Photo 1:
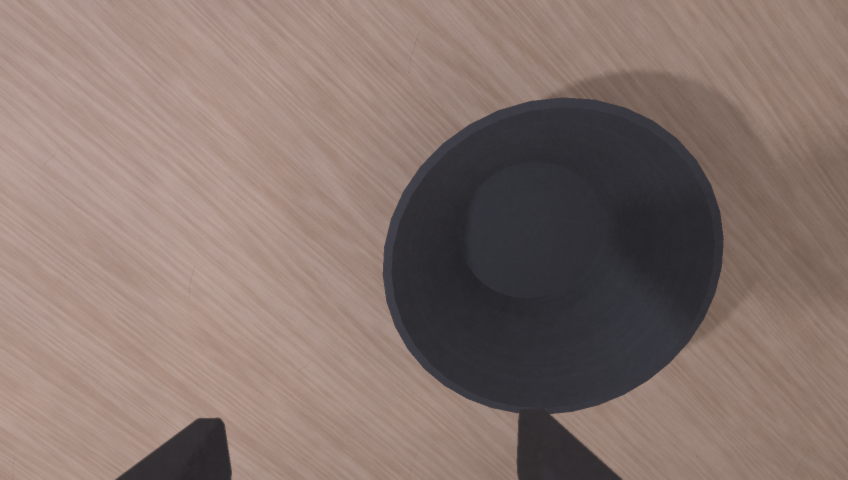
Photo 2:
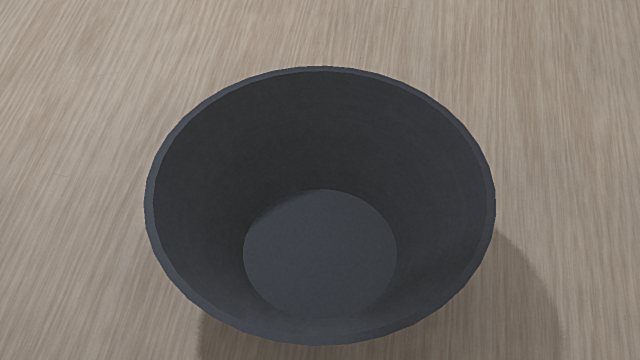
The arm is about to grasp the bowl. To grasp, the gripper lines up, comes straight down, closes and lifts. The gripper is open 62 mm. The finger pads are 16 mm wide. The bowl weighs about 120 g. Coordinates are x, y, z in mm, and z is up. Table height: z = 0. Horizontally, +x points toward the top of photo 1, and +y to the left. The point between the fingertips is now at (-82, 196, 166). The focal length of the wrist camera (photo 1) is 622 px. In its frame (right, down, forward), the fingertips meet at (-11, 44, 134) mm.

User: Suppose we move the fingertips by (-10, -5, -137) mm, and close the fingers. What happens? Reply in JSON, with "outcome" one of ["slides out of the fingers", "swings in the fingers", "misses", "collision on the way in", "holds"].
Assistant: {"outcome": "swings in the fingers"}

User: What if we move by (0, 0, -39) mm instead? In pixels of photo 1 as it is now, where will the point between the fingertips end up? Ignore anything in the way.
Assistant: (382, 351)

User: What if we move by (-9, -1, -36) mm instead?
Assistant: (385, 385)

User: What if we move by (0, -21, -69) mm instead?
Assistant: (452, 303)

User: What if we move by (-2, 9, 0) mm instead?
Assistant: (331, 454)

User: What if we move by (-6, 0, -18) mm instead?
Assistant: (378, 416)

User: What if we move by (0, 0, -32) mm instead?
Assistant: (380, 366)

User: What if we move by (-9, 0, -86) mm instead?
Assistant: (388, 306)
